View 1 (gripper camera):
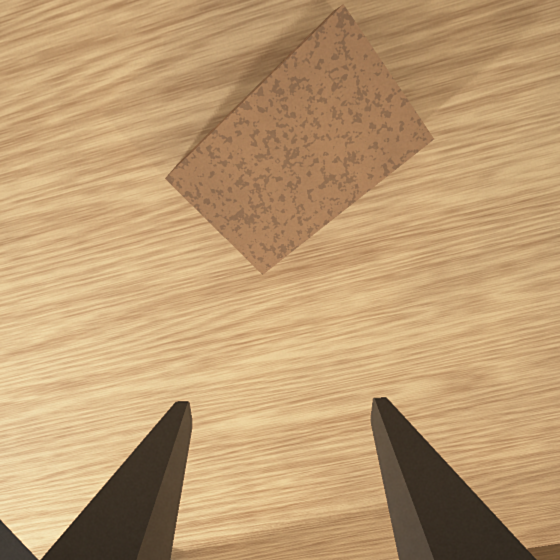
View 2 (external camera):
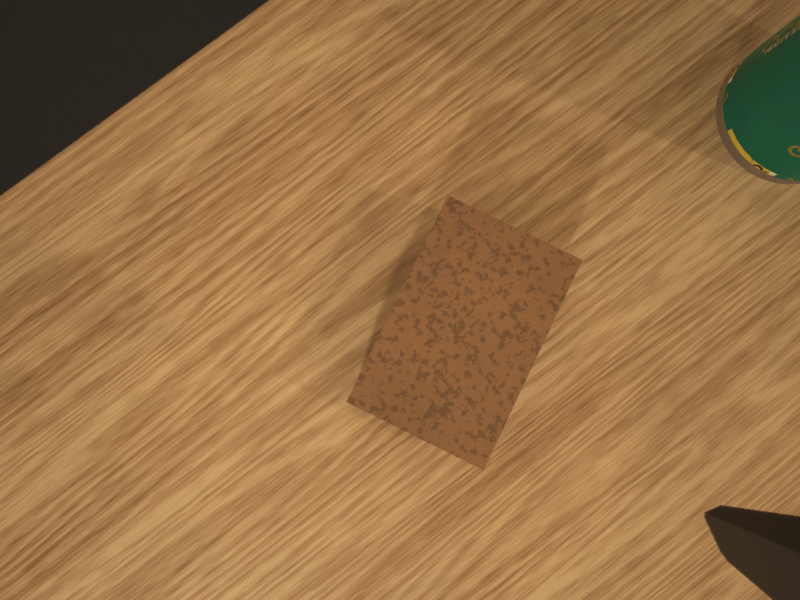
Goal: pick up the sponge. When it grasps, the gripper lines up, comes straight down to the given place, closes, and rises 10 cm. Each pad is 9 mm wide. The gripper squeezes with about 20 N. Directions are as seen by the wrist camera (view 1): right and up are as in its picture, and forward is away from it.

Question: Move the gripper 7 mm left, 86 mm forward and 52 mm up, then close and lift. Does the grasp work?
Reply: No.

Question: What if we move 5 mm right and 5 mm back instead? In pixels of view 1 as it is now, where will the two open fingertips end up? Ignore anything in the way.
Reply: (204, 417) and (392, 413)

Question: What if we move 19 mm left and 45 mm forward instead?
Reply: (166, 377) and (297, 374)
